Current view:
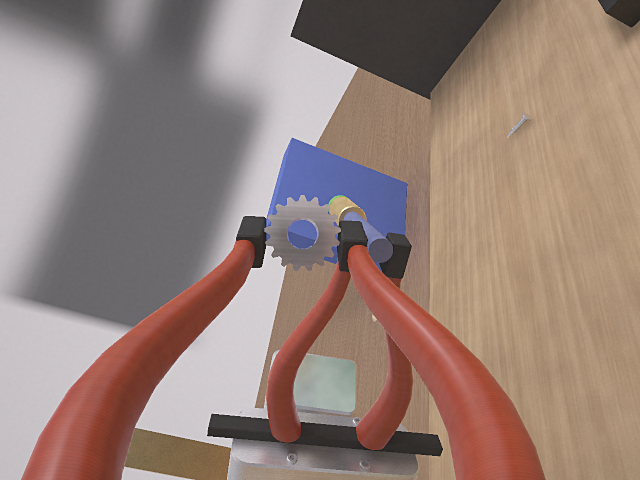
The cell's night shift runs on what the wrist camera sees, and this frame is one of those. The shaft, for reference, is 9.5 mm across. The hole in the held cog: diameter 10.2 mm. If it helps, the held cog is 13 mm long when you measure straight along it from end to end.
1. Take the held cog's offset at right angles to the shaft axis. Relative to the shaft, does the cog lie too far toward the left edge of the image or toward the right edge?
It lies too far toward the left edge.
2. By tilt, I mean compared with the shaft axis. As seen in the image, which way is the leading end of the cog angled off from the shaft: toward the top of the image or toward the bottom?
bottom
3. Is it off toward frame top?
Yes
